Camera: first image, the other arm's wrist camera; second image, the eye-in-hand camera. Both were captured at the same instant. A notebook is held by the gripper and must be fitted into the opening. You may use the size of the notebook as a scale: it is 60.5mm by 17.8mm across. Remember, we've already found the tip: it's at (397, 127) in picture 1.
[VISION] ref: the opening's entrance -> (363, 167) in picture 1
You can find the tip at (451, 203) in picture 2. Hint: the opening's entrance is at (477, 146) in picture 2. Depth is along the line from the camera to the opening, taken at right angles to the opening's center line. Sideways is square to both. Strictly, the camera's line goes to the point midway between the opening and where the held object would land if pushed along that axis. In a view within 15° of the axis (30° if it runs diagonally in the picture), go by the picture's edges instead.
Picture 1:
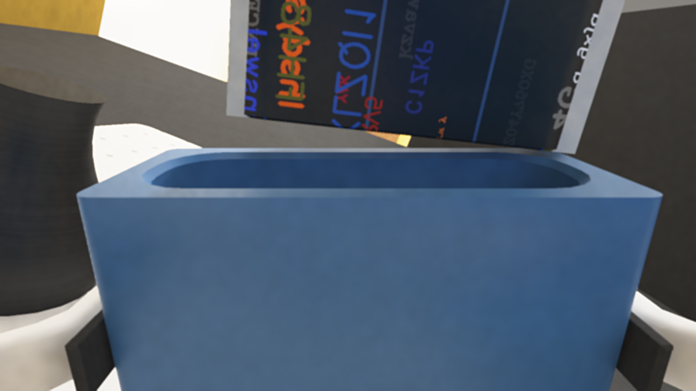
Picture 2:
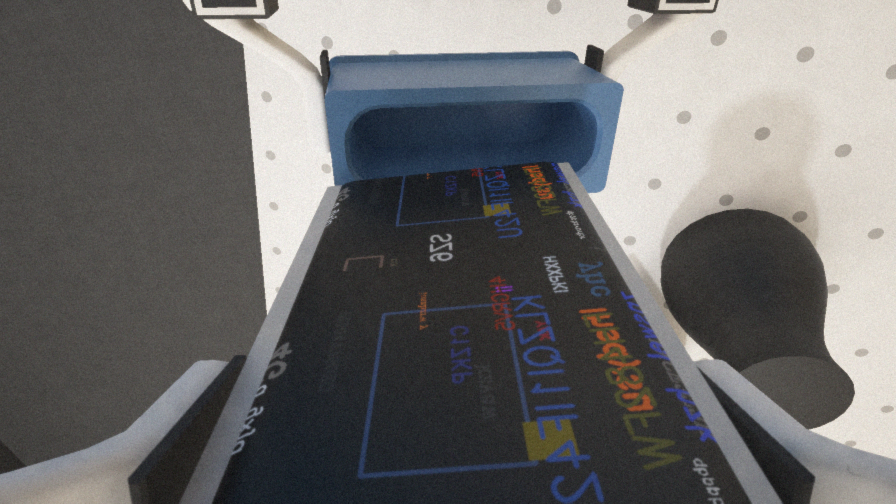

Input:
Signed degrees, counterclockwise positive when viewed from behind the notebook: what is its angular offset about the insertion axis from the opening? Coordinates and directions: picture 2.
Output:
+6

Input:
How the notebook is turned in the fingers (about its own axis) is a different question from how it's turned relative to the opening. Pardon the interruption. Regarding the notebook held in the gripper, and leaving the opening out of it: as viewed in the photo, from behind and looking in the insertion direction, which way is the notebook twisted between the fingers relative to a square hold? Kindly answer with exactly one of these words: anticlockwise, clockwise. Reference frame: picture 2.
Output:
anticlockwise

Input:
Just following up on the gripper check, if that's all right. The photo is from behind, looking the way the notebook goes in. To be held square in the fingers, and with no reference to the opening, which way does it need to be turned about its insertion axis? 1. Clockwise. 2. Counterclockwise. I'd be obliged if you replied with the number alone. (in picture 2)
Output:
1

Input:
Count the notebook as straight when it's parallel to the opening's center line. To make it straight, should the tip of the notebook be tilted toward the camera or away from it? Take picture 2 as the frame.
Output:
The tip should be tilted 3° toward the camera.

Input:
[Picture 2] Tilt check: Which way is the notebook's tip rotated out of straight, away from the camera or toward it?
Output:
The tip is rotated 3° away from the camera.

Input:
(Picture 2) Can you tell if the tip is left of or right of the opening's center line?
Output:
left

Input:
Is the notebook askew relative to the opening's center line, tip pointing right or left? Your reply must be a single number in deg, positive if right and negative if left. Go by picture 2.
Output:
6

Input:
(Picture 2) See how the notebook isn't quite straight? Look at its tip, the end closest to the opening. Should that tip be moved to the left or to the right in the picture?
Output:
Left

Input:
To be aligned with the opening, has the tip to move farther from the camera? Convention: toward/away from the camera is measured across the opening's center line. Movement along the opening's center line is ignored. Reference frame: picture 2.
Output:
no

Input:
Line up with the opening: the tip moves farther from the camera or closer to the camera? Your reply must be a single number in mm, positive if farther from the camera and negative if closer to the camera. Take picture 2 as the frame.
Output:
-9.4
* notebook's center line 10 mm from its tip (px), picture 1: (407, 70)
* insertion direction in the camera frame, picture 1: [0.00, 0.95, 0.31]
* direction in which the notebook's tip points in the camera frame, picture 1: [-0.13, 0.94, 0.32]
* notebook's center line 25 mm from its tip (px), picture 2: (454, 254)
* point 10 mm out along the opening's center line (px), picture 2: (485, 161)
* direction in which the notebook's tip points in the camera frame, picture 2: [-0.01, -0.51, 0.86]
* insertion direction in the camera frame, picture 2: [-0.13, -0.51, 0.85]
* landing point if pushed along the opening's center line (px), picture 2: (449, 196)
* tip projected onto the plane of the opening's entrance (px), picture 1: (396, 149)
